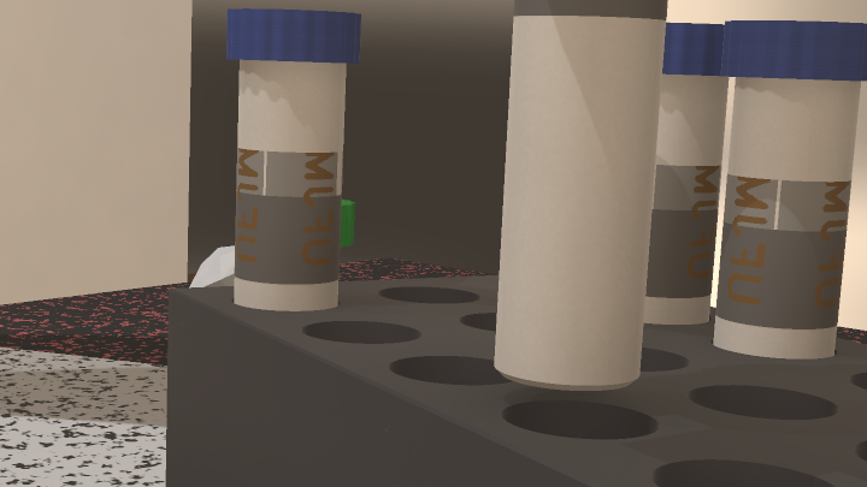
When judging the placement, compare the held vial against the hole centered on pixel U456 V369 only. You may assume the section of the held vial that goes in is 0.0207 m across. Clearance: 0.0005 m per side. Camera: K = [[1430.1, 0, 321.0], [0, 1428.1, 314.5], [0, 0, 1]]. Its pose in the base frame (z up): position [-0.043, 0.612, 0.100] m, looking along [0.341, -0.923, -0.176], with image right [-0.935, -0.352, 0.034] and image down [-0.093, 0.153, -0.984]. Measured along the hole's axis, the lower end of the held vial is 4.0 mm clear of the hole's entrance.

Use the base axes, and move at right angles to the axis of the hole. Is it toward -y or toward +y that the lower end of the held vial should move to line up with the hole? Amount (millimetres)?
14.4 mm -y
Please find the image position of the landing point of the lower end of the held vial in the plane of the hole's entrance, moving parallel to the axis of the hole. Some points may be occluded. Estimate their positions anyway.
(564, 403)
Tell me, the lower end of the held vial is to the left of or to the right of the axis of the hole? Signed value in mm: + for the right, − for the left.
16.4
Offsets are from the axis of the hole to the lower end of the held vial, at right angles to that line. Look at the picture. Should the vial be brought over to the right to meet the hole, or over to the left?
left
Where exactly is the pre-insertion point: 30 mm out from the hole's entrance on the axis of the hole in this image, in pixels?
(466, 181)
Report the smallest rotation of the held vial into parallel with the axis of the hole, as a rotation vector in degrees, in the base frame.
[0, 0, 0]
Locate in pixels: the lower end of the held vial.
(565, 376)
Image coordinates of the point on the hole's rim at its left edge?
(388, 365)
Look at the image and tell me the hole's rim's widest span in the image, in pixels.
136
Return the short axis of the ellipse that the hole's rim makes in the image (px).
28
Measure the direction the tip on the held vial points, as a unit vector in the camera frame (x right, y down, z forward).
[-0.03, 0.98, 0.18]
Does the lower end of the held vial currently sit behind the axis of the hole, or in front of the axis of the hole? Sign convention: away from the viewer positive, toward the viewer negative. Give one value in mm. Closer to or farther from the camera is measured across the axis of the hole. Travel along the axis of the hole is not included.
-18.5
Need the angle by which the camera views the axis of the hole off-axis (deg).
78
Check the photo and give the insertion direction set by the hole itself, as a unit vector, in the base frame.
[0.00, 0.00, -1.00]
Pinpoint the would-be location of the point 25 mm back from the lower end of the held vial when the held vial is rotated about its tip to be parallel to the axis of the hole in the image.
(577, 203)
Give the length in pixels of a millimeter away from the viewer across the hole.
1.3
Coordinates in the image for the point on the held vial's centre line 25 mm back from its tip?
(577, 203)
